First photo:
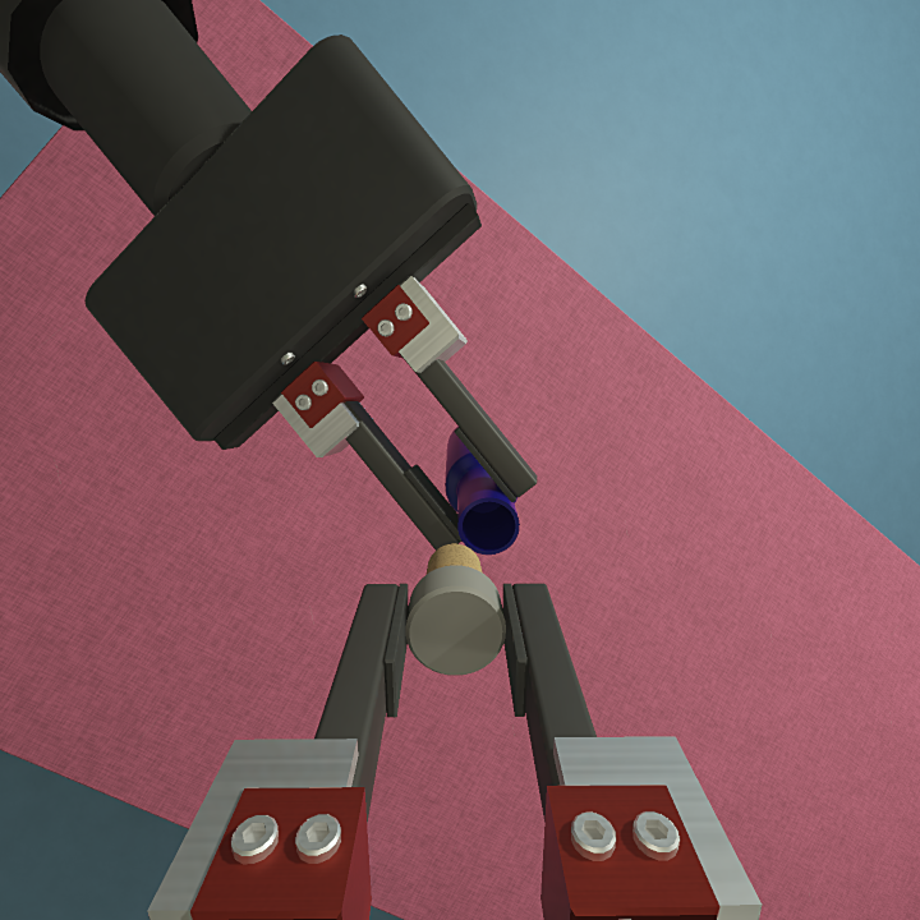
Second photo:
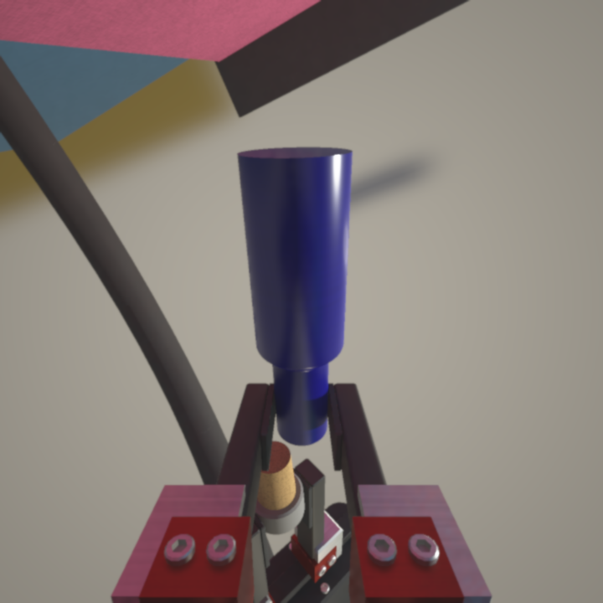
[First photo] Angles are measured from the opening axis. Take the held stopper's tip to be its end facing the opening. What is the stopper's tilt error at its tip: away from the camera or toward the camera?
The tip is off by 2° away from the camera.

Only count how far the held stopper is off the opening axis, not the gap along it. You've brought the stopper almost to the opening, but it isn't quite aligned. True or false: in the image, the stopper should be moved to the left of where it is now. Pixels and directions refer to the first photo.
False

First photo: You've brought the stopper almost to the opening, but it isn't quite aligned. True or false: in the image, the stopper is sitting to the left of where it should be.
True

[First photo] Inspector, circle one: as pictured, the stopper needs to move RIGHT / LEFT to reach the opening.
Right

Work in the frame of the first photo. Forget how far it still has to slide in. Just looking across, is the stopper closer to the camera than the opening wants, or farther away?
farther away

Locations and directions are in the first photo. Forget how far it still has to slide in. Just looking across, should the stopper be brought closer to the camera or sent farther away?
closer

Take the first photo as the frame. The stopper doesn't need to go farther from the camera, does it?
No, it doesn't.
